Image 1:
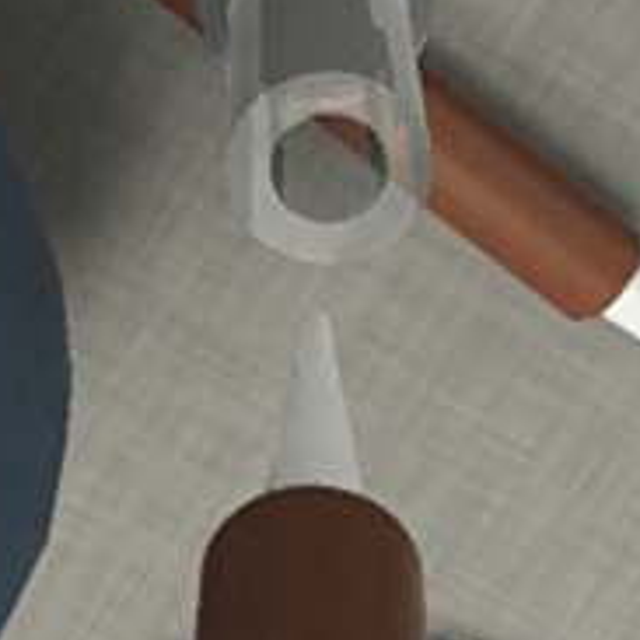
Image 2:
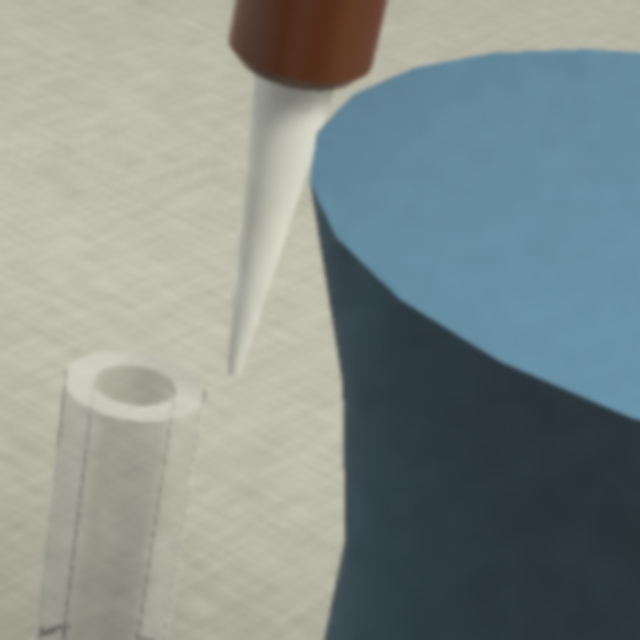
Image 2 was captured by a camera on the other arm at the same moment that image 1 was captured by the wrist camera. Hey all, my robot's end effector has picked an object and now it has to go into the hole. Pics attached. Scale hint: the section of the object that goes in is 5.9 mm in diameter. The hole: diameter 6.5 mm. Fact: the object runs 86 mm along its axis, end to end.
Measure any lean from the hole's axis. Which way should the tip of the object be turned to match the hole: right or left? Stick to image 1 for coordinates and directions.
Left
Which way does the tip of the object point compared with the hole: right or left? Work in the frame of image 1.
Right
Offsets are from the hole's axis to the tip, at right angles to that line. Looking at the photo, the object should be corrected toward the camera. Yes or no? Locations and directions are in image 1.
Yes
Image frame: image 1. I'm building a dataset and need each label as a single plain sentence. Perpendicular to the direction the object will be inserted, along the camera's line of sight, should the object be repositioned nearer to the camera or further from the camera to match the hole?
It should be repositioned nearer to the camera.
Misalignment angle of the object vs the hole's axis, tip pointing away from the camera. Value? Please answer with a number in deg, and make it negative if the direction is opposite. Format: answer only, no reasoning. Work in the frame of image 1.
-2
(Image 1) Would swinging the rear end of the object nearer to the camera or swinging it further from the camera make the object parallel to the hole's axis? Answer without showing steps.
nearer
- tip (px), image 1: (316, 320)
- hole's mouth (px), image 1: (329, 168)
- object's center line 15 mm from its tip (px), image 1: (314, 464)
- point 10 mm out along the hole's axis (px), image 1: (334, 243)
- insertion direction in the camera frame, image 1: [-0.02, -0.27, 0.96]
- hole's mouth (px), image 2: (134, 385)
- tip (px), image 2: (233, 372)
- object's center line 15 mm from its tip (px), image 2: (271, 190)
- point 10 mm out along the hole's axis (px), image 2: (151, 266)
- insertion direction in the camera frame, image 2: [-0.11, 0.76, 0.64]
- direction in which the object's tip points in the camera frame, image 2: [-0.14, 0.73, 0.67]
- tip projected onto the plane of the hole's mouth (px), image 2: (227, 408)
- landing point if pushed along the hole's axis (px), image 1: (315, 295)
